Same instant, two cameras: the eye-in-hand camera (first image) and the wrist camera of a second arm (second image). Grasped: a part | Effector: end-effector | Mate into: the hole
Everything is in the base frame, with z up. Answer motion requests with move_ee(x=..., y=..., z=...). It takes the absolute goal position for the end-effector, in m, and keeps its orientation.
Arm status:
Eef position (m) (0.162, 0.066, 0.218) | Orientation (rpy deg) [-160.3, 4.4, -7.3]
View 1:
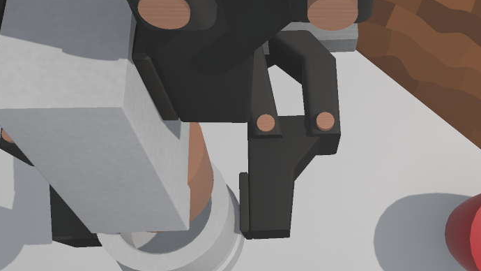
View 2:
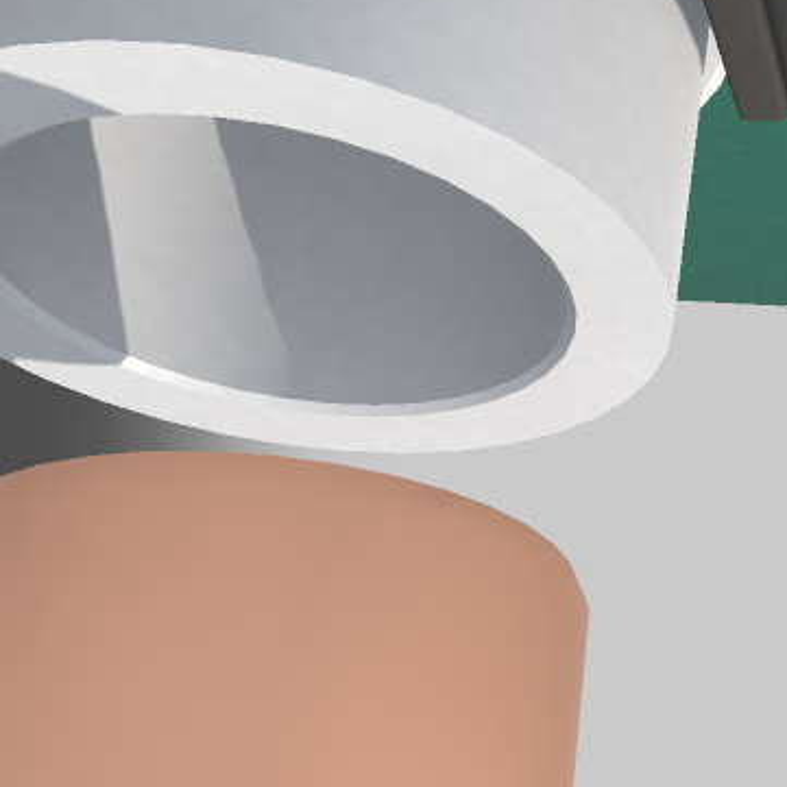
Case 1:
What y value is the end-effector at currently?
0.066 m
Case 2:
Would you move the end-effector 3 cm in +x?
move_ee(x=0.192, y=0.066, z=0.218)
